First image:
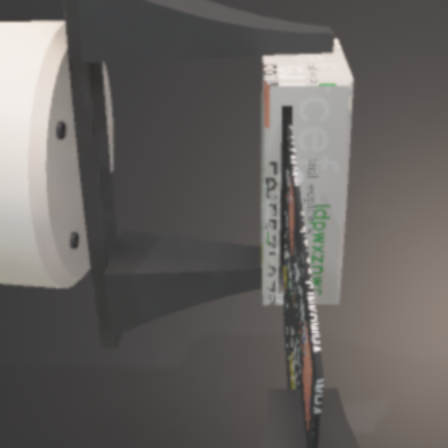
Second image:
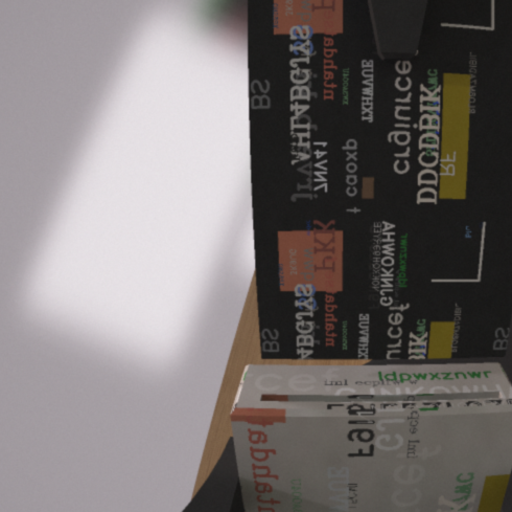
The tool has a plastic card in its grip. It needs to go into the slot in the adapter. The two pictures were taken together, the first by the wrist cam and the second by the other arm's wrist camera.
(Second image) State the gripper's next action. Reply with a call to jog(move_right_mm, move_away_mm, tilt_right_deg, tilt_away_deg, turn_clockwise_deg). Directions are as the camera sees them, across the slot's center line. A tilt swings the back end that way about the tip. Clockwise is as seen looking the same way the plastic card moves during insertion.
jog(0.0, 0.0, 0, 0, 0)
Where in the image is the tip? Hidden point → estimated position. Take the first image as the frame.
(287, 226)
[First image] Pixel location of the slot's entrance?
(285, 206)
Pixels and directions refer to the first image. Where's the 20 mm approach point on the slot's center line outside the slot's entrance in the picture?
(289, 247)
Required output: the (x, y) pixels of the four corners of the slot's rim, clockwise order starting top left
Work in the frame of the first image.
(281, 105), (293, 105), (288, 294), (278, 294)
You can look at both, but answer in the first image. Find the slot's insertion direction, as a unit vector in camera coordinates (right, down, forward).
[0.03, -0.41, 0.91]
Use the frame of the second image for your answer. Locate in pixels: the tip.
(385, 358)
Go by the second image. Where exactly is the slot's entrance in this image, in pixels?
(383, 398)
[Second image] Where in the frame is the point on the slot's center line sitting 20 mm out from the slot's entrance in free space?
(387, 318)
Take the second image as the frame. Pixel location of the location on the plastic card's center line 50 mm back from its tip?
(393, 119)
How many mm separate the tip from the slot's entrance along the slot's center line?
10.3 mm
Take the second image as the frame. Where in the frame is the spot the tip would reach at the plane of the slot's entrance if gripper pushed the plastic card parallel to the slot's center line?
(383, 398)
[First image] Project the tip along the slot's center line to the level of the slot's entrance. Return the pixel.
(285, 206)
